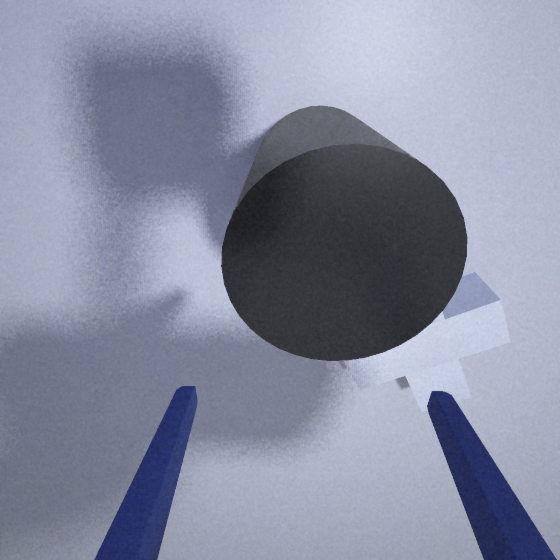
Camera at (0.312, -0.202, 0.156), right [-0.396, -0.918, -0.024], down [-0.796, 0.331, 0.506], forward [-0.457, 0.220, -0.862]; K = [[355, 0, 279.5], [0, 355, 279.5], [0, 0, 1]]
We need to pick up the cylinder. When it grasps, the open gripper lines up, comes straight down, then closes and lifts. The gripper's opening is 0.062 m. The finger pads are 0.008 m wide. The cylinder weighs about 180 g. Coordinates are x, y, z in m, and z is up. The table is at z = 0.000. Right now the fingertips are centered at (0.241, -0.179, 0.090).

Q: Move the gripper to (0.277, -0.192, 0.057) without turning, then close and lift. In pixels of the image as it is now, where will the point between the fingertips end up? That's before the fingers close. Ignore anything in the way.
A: (306, 215)

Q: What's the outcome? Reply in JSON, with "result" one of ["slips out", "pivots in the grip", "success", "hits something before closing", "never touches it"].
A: {"result": "hits something before closing"}
